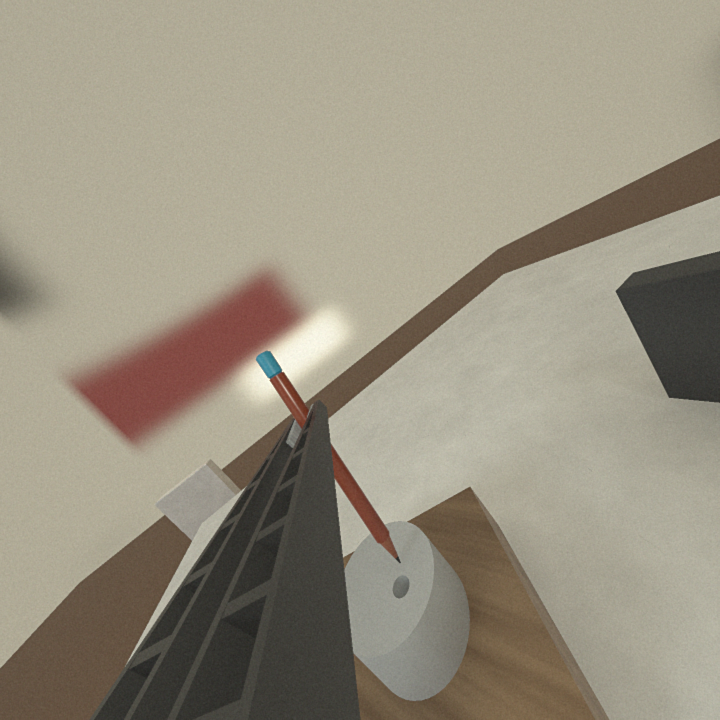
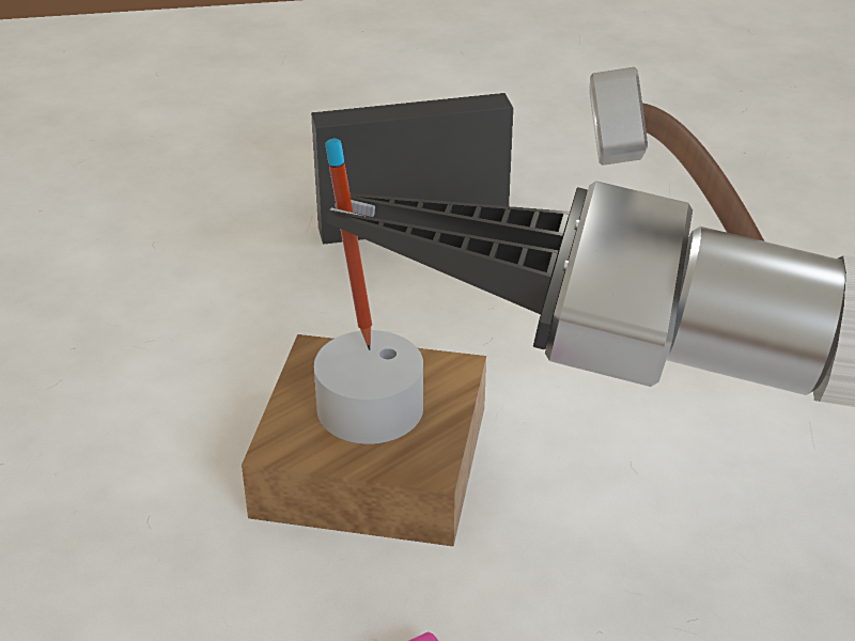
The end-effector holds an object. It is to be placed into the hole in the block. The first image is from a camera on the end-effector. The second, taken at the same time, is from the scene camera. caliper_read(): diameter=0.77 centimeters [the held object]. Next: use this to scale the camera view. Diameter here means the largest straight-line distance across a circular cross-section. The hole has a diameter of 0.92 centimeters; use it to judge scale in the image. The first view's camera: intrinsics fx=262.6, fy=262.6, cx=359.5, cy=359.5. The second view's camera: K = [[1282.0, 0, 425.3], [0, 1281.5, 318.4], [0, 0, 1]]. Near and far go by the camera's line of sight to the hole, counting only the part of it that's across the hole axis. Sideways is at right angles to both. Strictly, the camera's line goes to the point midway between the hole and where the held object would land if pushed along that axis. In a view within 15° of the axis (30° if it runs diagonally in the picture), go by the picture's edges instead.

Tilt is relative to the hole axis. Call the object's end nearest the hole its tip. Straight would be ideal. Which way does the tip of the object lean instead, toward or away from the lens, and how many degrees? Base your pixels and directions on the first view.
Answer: Toward the lens, 5°
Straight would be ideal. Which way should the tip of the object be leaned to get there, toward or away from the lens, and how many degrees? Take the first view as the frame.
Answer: Away from the lens, 5°
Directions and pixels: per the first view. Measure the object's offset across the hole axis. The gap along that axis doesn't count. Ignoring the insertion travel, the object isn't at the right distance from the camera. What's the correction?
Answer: Bring it closer to the camera.
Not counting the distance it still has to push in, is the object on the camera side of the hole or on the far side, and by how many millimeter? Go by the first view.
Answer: On the far side, 8.1 mm.
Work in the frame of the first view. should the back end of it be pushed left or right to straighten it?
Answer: left
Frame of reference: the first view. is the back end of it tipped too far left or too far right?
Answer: right
